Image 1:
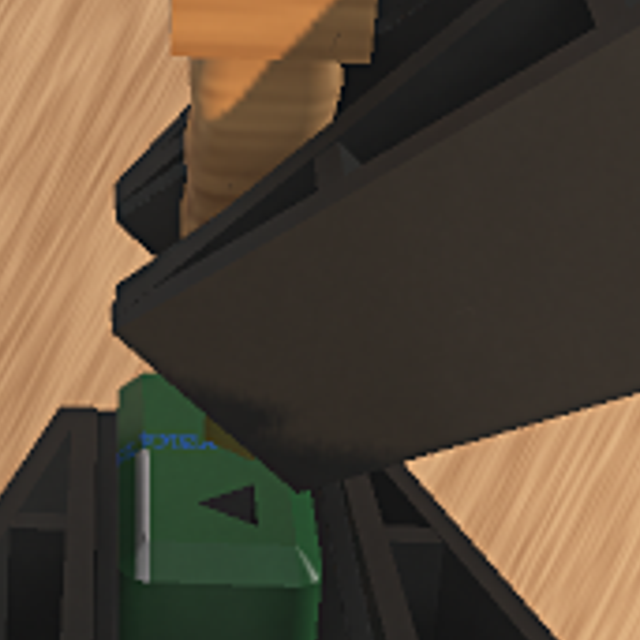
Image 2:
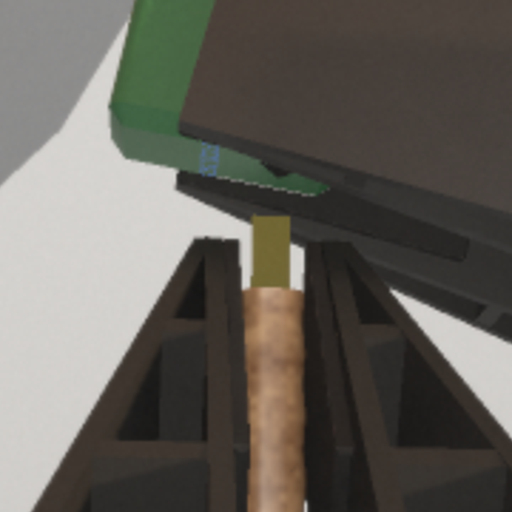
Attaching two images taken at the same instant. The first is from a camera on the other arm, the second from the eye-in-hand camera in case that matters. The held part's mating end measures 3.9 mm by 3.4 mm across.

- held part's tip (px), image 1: (236, 441)
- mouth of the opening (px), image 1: (235, 504)
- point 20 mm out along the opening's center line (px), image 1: (255, 247)
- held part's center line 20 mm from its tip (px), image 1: (254, 204)
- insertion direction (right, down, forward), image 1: [-0.04, 0.93, 0.35]
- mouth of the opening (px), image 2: (279, 170)
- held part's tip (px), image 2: (270, 218)
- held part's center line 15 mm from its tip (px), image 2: (269, 375)
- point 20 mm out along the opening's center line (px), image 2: (244, 371)
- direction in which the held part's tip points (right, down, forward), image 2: [0.02, -0.88, 0.47]
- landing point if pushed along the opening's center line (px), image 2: (278, 170)
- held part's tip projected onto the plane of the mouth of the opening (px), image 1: (231, 503)

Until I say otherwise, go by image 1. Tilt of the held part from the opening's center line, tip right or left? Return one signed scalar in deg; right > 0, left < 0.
-0.1

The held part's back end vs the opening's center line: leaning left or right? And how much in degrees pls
0.1 degrees right

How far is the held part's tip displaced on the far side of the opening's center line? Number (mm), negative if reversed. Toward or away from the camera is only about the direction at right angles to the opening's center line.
0.1

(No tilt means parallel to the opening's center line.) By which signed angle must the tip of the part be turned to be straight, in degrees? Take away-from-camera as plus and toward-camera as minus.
-9.8°

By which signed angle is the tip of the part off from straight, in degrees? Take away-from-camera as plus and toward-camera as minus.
+9.8°

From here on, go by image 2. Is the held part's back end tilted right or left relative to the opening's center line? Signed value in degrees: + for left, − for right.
-9.7

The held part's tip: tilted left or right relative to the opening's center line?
left
